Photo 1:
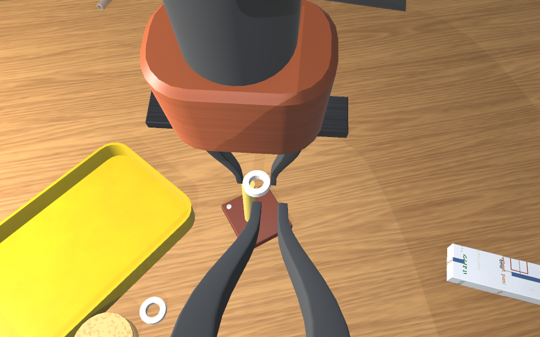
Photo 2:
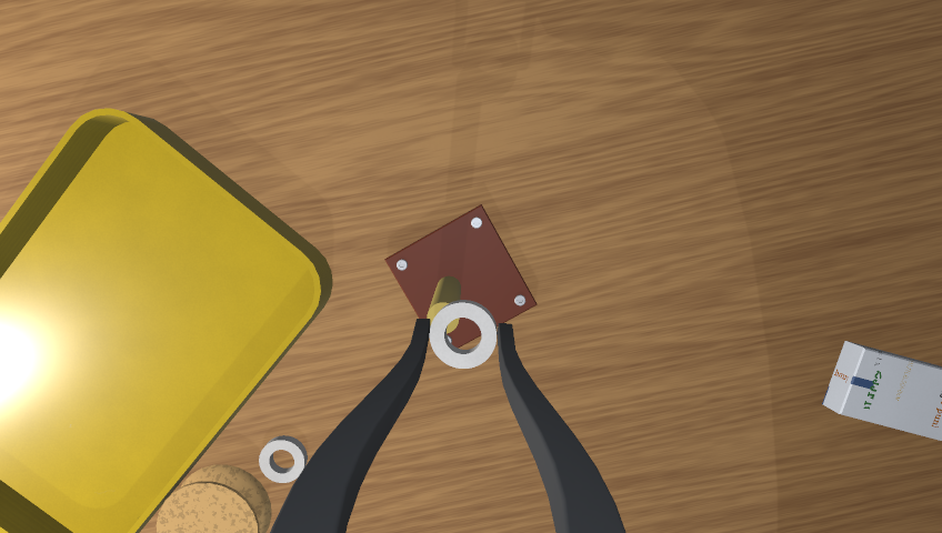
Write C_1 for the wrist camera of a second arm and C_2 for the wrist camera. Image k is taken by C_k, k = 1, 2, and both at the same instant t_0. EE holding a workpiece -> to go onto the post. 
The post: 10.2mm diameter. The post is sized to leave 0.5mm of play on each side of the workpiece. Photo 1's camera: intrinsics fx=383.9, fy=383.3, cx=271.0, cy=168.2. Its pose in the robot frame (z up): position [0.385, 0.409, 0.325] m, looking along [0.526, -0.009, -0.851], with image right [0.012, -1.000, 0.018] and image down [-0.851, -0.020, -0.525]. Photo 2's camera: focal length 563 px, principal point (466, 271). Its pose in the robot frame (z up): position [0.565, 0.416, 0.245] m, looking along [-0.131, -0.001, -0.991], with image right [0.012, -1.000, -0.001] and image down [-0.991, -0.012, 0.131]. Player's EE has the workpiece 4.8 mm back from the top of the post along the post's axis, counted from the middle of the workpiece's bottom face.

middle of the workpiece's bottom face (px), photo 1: (257, 185)
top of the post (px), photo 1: (248, 184)
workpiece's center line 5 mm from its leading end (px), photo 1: (256, 181)
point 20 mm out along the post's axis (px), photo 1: (247, 170)
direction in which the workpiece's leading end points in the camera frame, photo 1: [0.08, 0.53, 0.84]
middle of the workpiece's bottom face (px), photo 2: (464, 332)
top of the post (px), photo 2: (443, 318)
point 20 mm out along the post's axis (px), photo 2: (440, 333)
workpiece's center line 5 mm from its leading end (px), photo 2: (462, 335)
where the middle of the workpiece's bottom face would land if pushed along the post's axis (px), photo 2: (464, 328)
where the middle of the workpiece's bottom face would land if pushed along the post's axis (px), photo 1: (257, 188)
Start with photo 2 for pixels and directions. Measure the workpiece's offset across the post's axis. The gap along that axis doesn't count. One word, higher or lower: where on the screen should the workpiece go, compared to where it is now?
higher
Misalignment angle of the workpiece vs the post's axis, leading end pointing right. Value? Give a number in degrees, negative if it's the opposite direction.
5.6
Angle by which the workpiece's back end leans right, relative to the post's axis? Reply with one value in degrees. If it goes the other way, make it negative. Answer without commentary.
-5.6
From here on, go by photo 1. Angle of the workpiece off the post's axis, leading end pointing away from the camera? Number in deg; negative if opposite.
-0.7
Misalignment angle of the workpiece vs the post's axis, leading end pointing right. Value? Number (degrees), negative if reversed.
5.6
